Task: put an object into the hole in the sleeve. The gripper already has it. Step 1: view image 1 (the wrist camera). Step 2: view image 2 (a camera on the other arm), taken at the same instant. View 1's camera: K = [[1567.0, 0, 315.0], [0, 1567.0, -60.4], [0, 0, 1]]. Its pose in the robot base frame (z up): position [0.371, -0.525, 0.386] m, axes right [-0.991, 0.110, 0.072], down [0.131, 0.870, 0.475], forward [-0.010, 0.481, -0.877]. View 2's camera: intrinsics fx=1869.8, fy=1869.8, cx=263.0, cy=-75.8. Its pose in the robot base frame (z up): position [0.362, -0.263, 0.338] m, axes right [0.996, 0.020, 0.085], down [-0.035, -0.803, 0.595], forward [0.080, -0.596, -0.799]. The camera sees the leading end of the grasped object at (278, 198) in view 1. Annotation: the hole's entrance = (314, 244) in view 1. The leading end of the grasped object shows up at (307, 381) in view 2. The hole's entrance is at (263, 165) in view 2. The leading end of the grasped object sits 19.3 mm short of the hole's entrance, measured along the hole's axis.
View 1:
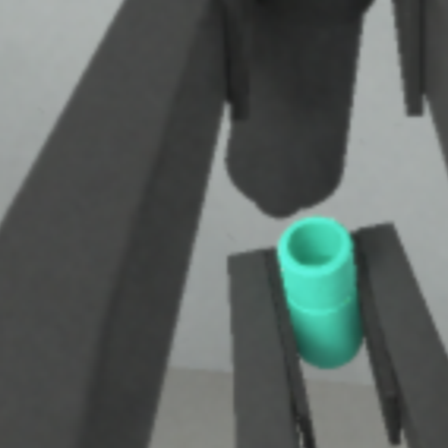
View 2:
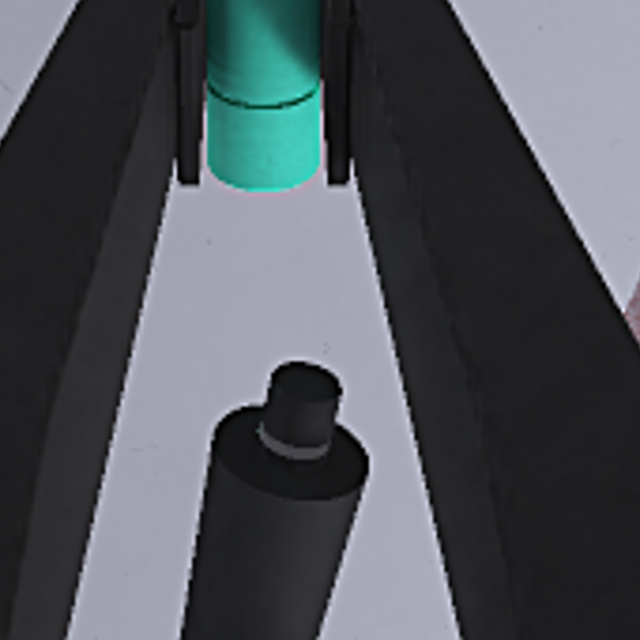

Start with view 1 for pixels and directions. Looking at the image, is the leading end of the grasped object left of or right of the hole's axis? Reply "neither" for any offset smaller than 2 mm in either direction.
Left
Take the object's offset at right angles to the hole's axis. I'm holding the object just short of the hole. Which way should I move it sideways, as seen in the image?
Right.
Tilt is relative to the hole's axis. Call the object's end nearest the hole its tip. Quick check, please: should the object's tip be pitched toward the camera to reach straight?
Yes
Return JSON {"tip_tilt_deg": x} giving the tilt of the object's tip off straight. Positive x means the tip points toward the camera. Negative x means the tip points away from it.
{"tip_tilt_deg": -4}
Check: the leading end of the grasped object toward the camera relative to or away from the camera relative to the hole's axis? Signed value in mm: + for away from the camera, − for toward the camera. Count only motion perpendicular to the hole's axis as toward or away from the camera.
-6.6
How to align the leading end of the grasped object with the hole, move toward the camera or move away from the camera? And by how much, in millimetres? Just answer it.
6.6 mm away
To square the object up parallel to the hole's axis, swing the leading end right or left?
Right
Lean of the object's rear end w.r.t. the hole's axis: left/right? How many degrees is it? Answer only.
11° right
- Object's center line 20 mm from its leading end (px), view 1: (294, 98)
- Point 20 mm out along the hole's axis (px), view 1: (300, 150)
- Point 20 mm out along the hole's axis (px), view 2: (263, 345)
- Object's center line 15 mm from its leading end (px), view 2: (276, 515)
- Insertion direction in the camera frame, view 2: [0.00, -0.92, -0.40]
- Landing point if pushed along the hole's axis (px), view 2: (309, 202)
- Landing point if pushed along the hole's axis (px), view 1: (294, 287)
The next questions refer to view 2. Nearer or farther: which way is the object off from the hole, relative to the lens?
Nearer
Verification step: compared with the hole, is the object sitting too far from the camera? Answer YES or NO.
NO
